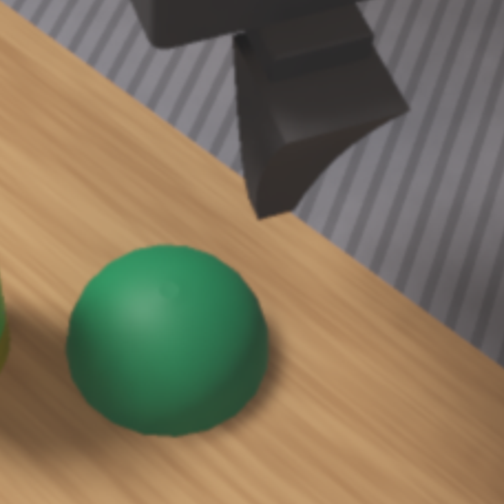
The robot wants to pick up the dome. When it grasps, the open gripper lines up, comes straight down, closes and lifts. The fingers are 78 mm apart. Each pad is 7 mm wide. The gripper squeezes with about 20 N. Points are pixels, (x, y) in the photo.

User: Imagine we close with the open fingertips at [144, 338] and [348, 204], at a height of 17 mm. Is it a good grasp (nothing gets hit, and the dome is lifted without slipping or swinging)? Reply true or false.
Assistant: false
